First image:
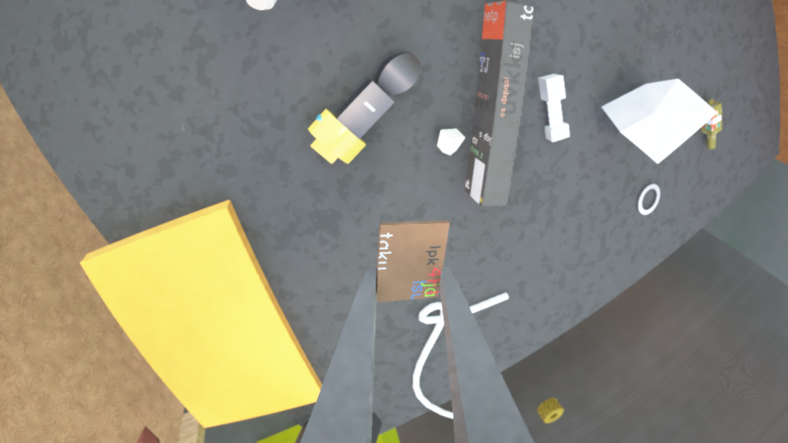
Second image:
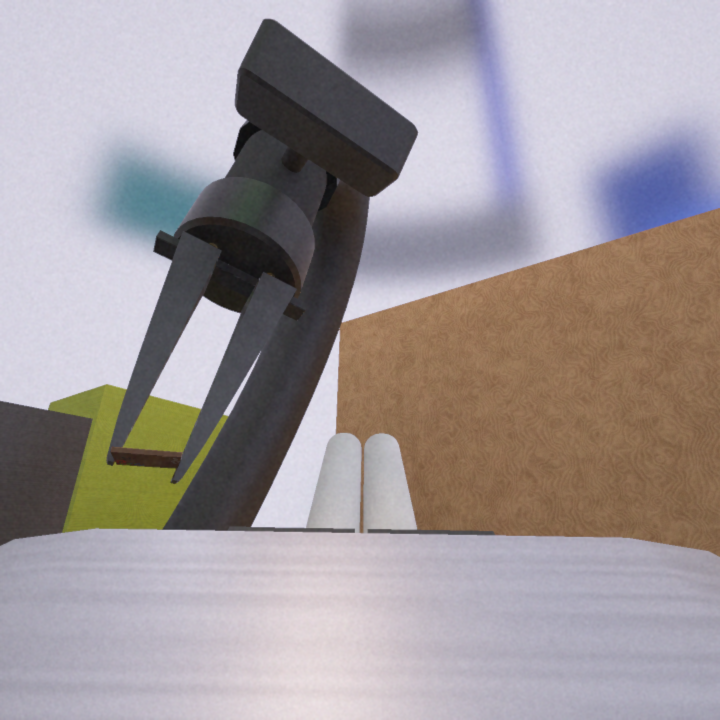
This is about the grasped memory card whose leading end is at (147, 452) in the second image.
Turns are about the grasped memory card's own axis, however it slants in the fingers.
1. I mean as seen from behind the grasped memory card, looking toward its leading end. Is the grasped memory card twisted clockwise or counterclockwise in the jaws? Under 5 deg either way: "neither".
Clockwise
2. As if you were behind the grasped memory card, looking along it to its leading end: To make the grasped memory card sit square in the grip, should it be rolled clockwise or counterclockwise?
Counterclockwise
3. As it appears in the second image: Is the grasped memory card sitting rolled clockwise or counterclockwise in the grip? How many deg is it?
Counterclockwise, 13 deg
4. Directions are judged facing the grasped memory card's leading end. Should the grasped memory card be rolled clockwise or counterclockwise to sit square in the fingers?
Clockwise
